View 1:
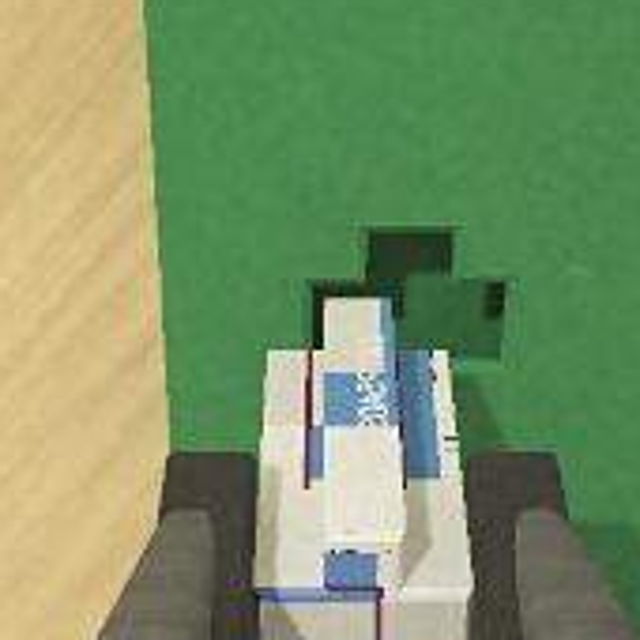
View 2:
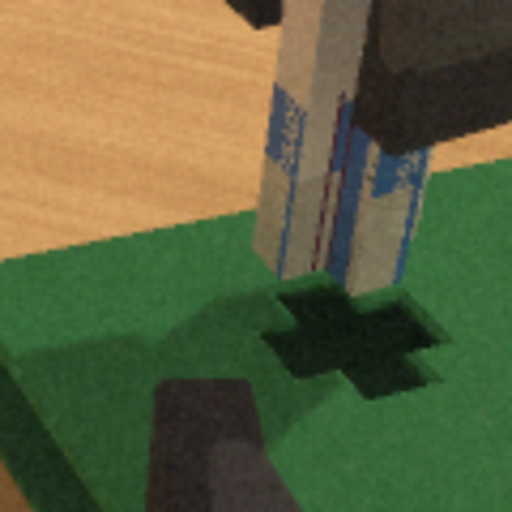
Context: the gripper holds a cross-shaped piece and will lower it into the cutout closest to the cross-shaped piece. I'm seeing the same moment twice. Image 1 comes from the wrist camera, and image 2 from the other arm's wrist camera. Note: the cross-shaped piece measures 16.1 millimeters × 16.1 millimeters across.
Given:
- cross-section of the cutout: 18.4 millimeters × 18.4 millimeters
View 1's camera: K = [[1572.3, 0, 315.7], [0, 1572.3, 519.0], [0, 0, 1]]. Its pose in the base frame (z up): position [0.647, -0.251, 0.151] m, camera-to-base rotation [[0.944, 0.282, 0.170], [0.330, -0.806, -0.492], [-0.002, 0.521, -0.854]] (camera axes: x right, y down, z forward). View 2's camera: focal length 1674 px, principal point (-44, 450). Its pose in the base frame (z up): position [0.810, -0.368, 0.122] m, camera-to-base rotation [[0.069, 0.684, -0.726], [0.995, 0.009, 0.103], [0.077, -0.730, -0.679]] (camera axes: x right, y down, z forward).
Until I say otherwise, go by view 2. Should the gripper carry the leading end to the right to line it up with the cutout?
yes
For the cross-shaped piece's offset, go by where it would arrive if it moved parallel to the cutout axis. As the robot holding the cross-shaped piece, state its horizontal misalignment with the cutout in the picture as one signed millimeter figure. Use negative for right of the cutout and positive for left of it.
+4.4 mm
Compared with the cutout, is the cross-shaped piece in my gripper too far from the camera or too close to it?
It's too far from the camera.
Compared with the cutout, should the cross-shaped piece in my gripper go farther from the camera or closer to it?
It should go closer to the camera.
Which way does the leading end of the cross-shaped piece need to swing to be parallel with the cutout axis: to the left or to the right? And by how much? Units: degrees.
4.6° left
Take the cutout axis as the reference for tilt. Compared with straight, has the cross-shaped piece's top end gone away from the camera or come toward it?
Toward
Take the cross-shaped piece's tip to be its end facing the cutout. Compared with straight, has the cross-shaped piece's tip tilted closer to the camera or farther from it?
Farther from the camera.
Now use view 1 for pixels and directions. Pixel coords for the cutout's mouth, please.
(408, 326)
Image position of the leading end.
(356, 375)
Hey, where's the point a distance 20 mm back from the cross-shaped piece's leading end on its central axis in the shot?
(360, 505)
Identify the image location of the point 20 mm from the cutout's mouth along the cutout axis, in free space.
(419, 424)
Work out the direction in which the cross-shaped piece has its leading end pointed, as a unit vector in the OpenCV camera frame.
[0.01, -0.60, 0.80]
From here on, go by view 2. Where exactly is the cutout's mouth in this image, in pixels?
(352, 332)
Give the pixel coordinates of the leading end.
(332, 247)
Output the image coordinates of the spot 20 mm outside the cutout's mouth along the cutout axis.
(400, 173)
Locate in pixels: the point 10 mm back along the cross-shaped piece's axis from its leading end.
(346, 168)
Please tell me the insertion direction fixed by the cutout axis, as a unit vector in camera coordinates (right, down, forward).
[-0.08, 0.73, 0.68]
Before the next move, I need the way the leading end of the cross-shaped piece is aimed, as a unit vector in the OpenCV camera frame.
[0.02, 0.71, 0.71]
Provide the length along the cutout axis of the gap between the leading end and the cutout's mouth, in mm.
7.8
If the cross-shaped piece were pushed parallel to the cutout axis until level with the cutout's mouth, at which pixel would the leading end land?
(316, 307)
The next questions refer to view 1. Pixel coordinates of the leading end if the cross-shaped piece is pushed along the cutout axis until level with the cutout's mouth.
(355, 339)
